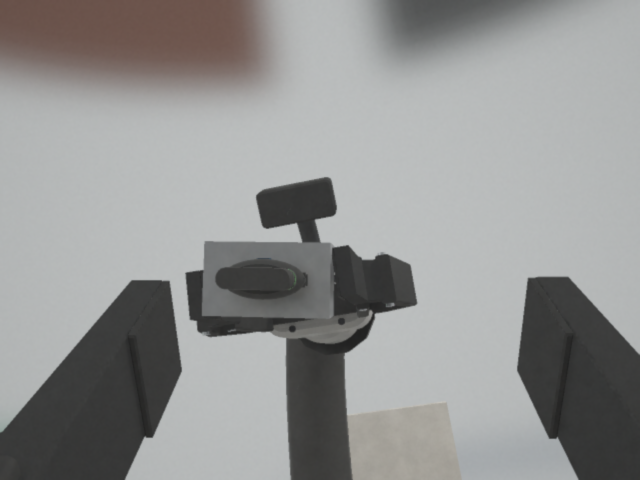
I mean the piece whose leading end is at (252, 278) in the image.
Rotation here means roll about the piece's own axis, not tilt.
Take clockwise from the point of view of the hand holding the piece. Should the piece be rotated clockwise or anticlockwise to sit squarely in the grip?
Clockwise
